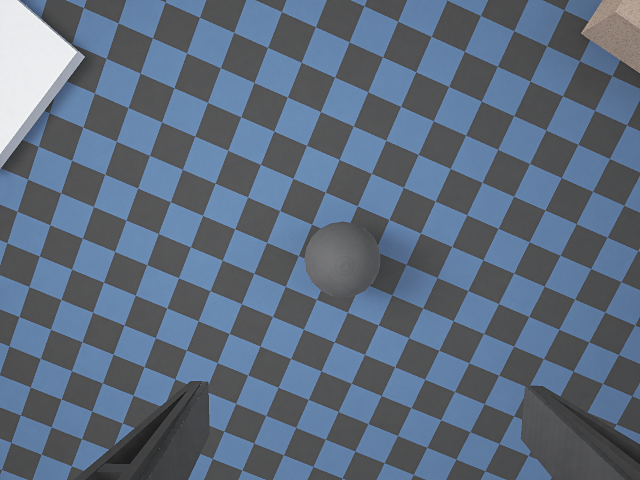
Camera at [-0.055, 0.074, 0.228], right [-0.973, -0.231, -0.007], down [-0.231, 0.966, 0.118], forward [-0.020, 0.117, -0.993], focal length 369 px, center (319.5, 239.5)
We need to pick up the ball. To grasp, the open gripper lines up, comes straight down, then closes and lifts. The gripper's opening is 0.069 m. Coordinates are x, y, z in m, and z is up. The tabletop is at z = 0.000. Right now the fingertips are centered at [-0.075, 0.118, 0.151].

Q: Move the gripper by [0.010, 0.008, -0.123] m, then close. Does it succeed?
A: No

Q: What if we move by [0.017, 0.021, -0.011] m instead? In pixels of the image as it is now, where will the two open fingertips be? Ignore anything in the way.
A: [142, 446] and [412, 450]

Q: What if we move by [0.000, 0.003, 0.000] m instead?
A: [206, 419] and [518, 424]

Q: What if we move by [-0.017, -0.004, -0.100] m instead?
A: [306, 291] and [447, 293]

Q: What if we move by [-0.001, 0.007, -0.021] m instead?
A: [232, 387] and [479, 391]
